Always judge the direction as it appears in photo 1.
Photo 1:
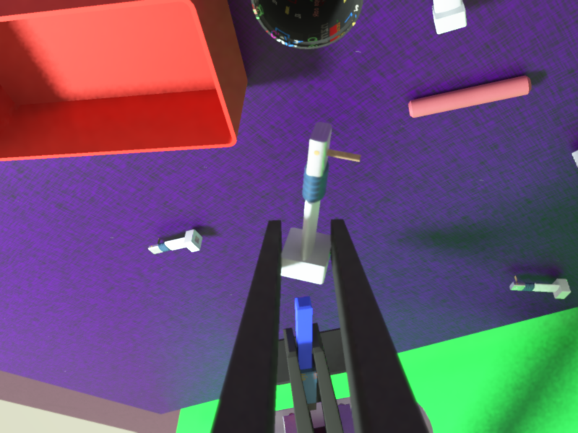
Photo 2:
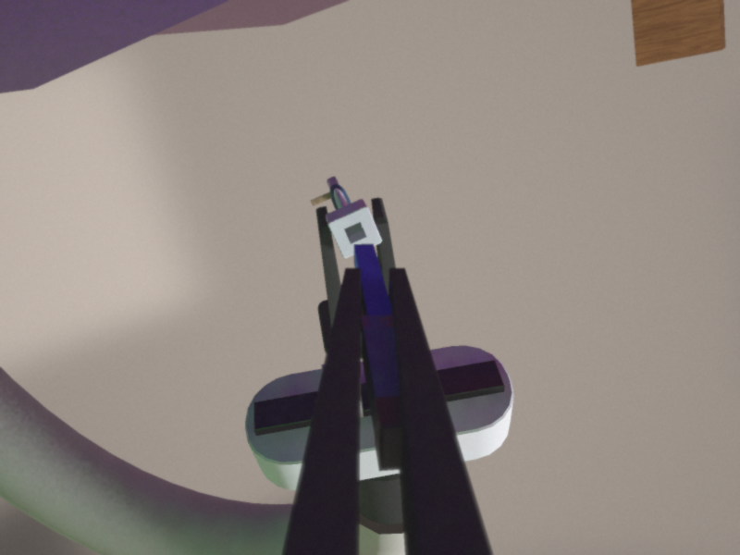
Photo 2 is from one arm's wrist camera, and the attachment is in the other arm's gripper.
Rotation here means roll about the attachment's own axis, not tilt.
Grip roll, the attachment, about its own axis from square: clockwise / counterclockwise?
clockwise

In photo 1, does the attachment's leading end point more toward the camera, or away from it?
away
